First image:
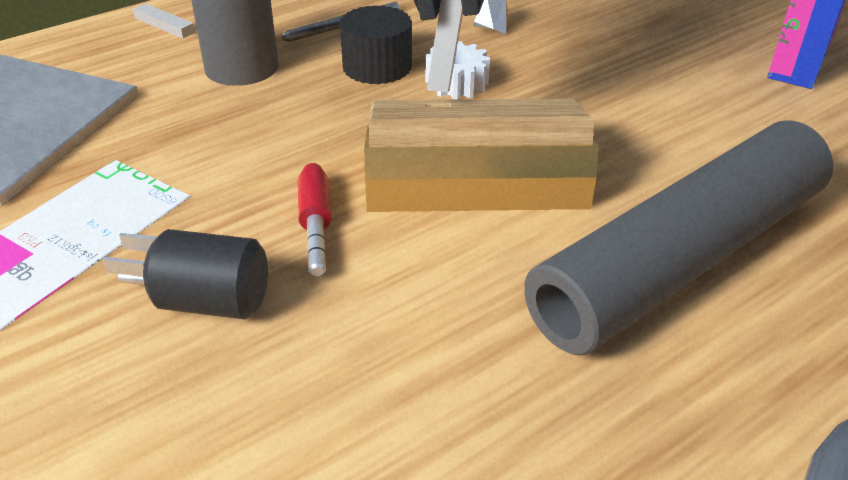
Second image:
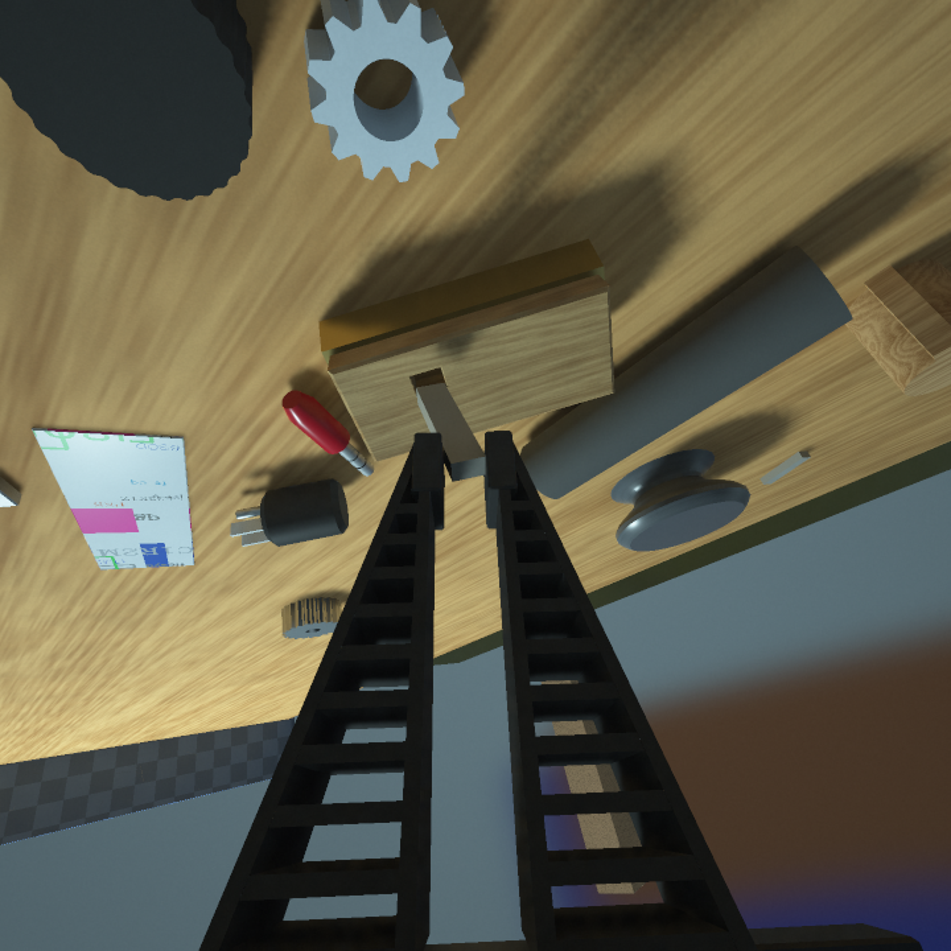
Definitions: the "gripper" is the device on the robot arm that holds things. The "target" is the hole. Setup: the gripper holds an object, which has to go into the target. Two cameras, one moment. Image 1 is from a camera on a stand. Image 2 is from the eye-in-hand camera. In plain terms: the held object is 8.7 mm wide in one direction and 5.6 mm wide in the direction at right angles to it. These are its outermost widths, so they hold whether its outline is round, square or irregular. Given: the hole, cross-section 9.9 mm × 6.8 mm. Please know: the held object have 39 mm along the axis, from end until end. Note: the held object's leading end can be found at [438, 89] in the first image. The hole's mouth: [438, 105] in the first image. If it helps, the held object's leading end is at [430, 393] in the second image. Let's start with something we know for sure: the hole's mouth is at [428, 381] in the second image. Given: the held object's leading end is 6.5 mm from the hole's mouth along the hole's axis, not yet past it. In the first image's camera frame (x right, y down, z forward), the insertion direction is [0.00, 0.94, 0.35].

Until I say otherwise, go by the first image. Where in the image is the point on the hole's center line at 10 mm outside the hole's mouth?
[438, 80]
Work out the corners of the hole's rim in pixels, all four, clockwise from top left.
[426, 103], [449, 103], [450, 106], [426, 107]
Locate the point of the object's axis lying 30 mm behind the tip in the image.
[450, 14]
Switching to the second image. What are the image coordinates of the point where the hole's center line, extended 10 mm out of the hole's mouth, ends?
[431, 398]
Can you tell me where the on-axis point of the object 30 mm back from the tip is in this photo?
[458, 448]
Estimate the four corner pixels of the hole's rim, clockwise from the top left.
[410, 376], [440, 367], [446, 386], [417, 394]
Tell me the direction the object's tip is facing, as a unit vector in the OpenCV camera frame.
[-0.31, -0.60, 0.74]
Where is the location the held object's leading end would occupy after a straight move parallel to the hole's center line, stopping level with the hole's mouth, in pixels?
[429, 382]
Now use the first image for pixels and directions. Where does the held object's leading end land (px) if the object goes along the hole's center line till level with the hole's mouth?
[438, 105]
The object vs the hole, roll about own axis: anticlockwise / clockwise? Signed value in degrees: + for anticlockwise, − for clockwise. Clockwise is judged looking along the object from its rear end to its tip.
-12.8
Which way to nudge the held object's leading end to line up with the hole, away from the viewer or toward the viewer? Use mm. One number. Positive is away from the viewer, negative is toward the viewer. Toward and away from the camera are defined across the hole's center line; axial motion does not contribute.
0
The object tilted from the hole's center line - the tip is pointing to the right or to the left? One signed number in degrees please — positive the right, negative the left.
-9.3
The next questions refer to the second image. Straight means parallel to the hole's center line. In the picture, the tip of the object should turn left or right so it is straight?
right
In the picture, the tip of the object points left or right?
left
